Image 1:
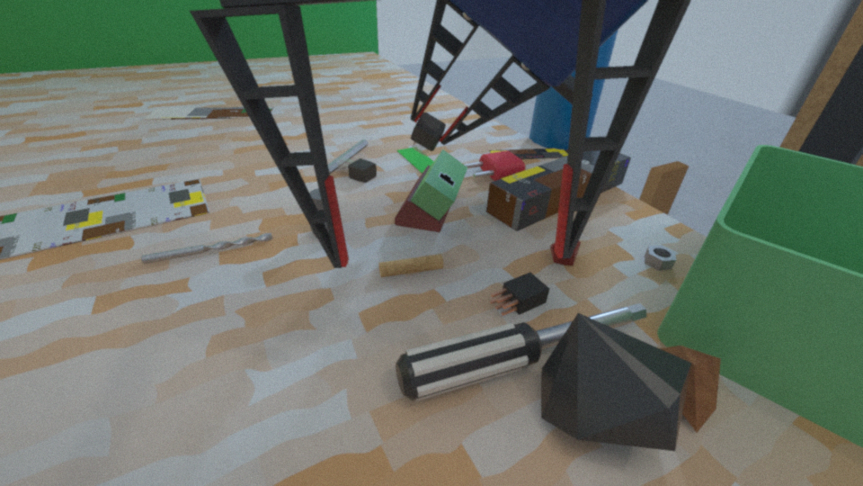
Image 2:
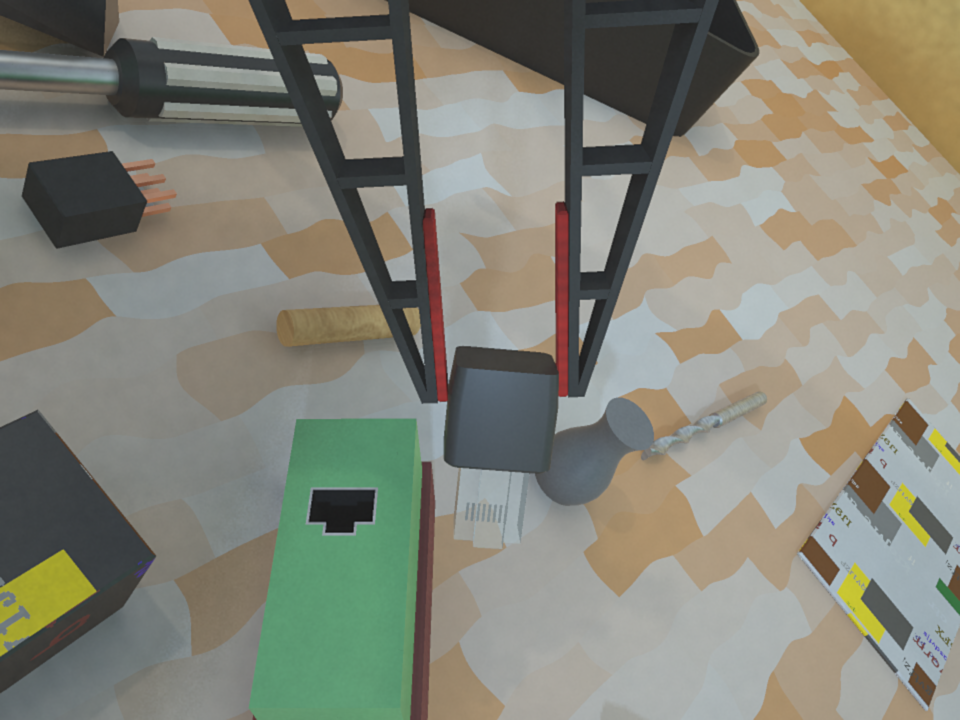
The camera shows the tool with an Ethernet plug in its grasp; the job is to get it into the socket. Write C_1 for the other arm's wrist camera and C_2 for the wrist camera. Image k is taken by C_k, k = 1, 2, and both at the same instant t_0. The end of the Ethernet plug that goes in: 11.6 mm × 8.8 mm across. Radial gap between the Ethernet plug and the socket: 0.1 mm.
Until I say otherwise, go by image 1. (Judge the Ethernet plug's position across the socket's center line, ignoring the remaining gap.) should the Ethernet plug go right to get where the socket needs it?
yes

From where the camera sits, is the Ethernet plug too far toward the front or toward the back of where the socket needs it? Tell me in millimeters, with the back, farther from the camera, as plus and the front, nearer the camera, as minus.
+6 mm

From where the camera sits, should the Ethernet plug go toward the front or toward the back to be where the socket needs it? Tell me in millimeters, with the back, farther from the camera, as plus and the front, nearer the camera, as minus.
-6 mm

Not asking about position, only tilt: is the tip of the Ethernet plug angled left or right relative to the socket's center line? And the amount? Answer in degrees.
right, 4 degrees

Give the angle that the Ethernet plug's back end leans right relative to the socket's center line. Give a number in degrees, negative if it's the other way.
-4

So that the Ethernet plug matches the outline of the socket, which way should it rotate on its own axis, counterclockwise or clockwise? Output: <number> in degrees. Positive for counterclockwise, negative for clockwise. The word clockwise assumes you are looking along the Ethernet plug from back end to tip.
-1

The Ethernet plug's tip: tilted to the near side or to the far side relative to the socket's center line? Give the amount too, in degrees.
far side, 34 degrees
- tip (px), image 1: (421, 149)
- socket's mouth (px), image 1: (446, 179)
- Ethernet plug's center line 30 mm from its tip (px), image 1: (430, 126)
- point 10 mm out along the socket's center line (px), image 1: (454, 169)
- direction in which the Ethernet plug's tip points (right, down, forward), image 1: [-0.23, 0.25, 0.94]
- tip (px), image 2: (486, 533)
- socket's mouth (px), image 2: (342, 505)
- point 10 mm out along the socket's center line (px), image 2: (334, 477)
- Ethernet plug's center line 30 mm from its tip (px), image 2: (504, 372)
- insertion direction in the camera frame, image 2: [0.02, 0.63, 0.78]
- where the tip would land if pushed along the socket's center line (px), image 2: (486, 542)
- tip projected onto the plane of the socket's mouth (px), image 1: (418, 152)

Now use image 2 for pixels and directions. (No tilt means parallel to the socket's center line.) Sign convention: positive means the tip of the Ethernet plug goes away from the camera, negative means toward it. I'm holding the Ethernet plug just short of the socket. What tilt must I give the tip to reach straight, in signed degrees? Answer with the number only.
33

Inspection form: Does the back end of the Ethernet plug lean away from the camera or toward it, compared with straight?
The back end leans 33° away from the camera.
